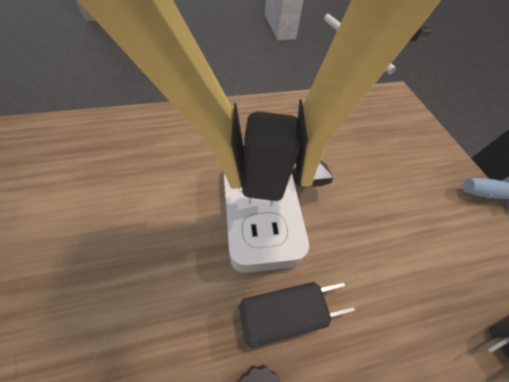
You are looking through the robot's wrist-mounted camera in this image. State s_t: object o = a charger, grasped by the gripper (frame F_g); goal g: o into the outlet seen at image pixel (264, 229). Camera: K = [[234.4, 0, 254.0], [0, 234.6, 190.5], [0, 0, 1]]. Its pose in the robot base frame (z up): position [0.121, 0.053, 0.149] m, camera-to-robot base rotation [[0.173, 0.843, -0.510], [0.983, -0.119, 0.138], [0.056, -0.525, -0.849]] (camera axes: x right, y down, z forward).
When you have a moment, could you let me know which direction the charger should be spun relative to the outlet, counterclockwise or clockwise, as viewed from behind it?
Counterclockwise
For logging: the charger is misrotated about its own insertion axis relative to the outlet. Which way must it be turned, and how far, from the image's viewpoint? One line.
counterclockwise 13 degrees
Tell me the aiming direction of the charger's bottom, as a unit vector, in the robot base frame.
[0.00, -0.01, -1.00]
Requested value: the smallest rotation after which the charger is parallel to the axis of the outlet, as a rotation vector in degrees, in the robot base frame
[1, 0, 0]
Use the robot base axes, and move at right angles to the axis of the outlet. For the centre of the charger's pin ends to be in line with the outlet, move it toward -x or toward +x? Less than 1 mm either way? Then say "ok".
+x
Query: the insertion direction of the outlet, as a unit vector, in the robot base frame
[0.00, 0.00, -1.00]
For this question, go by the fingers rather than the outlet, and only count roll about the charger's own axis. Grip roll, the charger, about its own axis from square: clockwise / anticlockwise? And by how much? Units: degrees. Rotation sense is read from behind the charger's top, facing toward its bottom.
5 degrees clockwise
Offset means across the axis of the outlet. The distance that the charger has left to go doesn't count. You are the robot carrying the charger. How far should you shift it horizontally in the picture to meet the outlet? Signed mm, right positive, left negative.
+5.8 mm
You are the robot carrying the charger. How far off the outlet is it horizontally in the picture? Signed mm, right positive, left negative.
-5.8 mm
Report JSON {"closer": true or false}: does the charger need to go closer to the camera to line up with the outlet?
{"closer": true}
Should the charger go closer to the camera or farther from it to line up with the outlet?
Closer
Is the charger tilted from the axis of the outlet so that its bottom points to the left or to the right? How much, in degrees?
1 degree left
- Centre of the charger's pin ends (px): [260, 200]
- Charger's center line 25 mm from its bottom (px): [265, 177]
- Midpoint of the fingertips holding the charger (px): [269, 168]
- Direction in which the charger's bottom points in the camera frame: [-0.07, 0.52, 0.85]
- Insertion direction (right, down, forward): [-0.06, 0.53, 0.85]
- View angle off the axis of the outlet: 23 degrees
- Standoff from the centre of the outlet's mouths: 0.72 cm
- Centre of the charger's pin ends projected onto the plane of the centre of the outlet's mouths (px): [259, 206]
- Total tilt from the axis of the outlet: 1 degree
